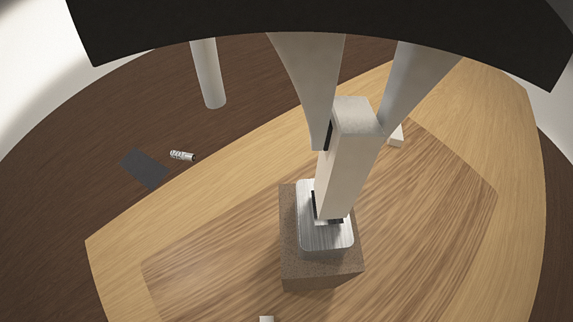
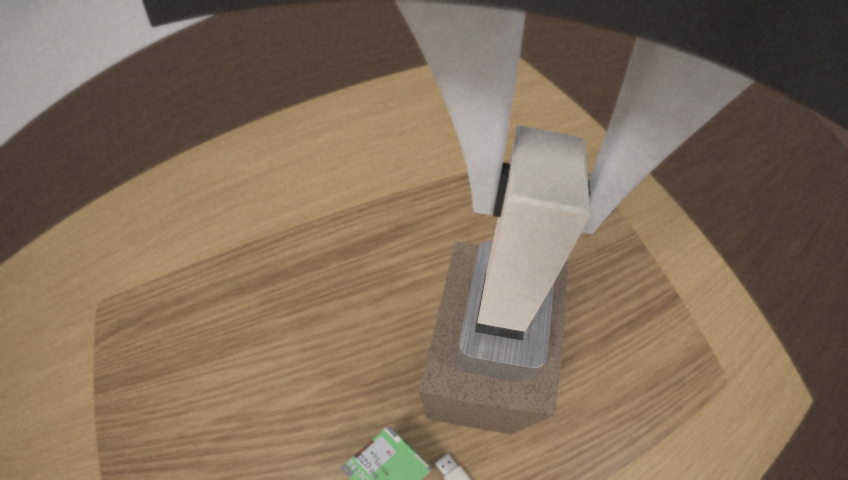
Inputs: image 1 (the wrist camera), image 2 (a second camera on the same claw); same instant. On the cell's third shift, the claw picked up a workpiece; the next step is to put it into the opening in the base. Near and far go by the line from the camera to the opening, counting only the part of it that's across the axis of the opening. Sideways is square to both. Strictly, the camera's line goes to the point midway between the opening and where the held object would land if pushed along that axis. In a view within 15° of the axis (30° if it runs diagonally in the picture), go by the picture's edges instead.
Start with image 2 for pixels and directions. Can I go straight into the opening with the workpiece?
Yes. It's lined up and straight, so slide it straight in.

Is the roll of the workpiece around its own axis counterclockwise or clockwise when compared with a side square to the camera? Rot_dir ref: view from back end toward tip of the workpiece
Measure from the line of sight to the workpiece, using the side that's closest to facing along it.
counterclockwise
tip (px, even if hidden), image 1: [329, 201]
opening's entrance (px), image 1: [326, 206]
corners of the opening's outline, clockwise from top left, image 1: [310, 190], [337, 188], [343, 223], [314, 225]
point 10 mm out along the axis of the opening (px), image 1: [329, 199]
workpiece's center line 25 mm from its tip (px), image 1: [335, 181]
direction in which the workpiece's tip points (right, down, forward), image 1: [0.00, 0.63, 0.77]
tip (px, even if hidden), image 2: [505, 297]
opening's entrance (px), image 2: [503, 305]
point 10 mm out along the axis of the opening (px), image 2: [507, 295]
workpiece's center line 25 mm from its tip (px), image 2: [516, 268]
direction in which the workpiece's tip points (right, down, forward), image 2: [0.01, 0.55, 0.84]
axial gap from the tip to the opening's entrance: 7 mm
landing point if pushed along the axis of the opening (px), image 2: [502, 305]
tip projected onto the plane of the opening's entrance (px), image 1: [327, 206]

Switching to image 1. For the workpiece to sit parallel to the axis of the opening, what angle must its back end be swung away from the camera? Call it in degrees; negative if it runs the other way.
0.0
